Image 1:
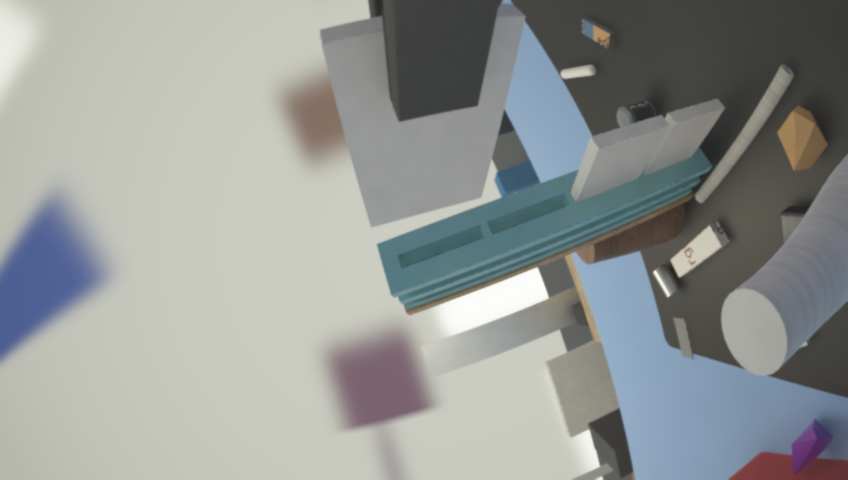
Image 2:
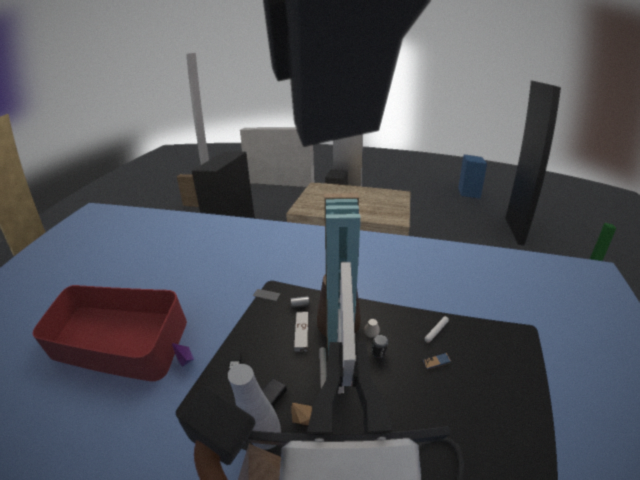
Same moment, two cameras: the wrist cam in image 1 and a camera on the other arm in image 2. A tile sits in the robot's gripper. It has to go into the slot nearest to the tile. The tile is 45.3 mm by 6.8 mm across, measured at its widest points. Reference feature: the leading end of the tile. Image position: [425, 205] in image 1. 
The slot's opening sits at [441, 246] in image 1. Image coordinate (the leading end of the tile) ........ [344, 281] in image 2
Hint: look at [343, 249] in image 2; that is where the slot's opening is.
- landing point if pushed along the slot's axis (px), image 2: [342, 249]
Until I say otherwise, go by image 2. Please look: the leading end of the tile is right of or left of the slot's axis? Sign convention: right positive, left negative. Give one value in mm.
0
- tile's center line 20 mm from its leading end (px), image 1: [425, 175]
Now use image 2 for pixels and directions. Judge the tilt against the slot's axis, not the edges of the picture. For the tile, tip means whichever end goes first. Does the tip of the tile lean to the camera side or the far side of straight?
It leans to the camera side, by 11°.
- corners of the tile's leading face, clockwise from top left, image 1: [367, 213], [475, 184], [481, 198], [371, 228]
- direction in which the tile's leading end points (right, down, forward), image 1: [0.00, 0.43, 0.90]
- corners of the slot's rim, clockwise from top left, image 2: [339, 227], [348, 227], [346, 269], [338, 269]
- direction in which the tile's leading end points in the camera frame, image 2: [0.02, -0.68, 0.73]
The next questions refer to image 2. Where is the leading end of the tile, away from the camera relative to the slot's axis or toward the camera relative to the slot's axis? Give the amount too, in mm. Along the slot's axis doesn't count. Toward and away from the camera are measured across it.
0 mm
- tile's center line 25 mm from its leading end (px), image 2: [345, 307]
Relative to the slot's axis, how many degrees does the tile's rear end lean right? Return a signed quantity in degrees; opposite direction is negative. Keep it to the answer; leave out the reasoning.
-1
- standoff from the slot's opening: 46 mm
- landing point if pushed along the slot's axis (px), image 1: [441, 247]
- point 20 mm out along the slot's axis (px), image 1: [435, 230]
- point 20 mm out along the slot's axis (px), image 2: [344, 262]
